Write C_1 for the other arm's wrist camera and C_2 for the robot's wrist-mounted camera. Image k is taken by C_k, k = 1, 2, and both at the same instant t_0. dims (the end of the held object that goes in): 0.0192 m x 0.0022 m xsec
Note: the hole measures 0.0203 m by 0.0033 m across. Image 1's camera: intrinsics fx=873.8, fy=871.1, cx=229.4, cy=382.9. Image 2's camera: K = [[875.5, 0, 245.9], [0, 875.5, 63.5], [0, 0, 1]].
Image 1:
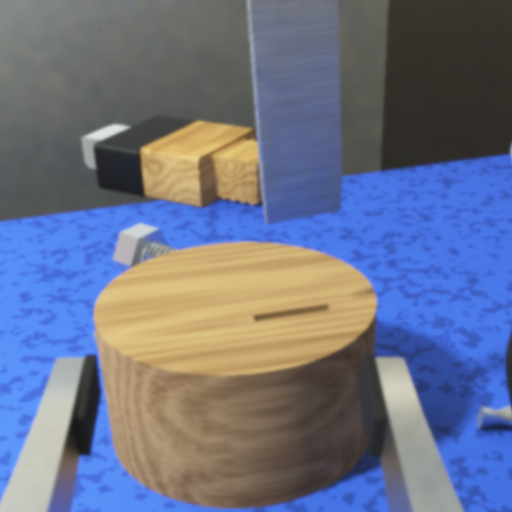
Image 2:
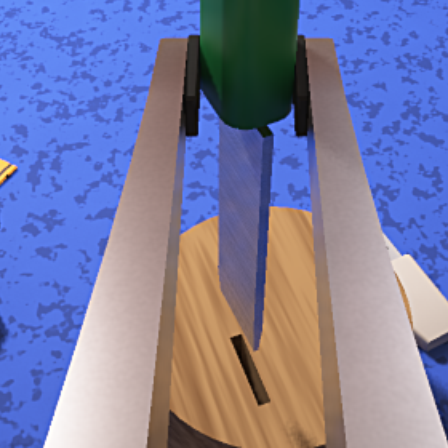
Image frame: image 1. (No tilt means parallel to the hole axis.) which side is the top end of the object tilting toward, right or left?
left
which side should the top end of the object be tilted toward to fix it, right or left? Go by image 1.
right
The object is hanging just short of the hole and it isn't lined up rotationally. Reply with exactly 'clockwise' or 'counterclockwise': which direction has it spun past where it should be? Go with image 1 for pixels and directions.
counterclockwise
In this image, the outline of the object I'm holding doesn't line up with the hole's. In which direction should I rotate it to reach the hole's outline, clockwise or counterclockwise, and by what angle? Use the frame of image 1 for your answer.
Clockwise, 4°.
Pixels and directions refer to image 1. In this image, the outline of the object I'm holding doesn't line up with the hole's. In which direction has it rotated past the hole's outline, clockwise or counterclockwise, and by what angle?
Counterclockwise, 4°.
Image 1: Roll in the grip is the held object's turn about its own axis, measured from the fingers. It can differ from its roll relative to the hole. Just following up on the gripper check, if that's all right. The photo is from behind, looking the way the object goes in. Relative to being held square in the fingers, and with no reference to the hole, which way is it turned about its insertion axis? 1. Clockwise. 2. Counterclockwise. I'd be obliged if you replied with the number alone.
2
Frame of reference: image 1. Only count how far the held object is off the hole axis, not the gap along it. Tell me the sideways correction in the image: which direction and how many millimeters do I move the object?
Left, 2.9 mm
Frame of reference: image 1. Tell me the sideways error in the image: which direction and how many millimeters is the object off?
Right, 2.9 mm
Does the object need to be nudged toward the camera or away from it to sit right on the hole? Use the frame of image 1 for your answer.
Away from it
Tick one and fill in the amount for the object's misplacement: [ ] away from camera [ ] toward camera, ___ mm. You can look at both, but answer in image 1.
Toward camera, 3.0 mm
